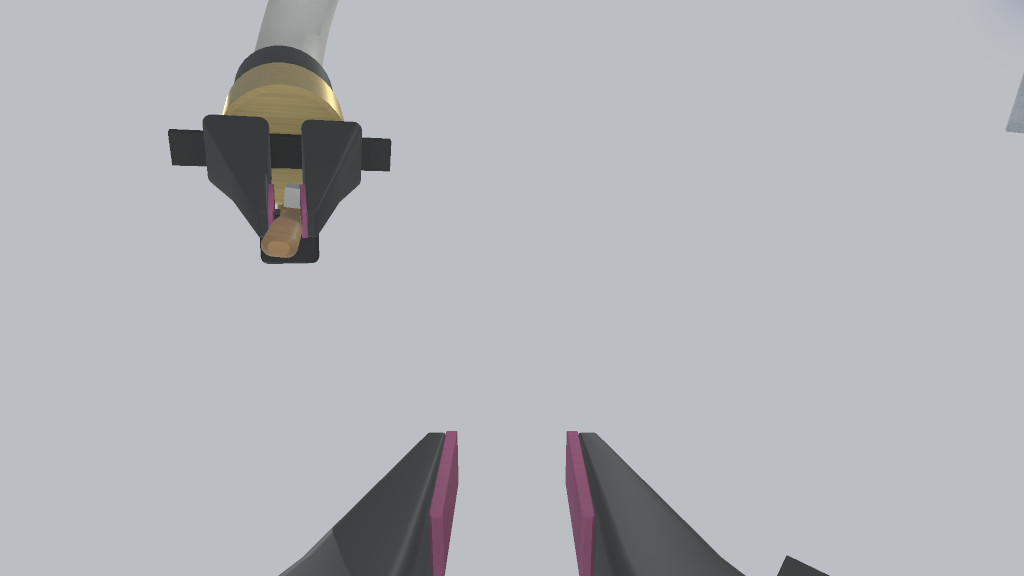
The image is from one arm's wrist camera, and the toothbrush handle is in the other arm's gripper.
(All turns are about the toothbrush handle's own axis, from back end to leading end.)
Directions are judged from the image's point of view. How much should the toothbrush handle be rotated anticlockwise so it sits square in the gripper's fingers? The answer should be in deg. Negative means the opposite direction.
+6
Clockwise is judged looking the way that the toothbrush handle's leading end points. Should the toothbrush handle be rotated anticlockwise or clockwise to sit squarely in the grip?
Clockwise
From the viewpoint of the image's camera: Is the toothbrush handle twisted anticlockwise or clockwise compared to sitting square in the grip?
Clockwise
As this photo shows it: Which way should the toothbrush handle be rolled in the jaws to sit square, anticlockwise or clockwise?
Anticlockwise
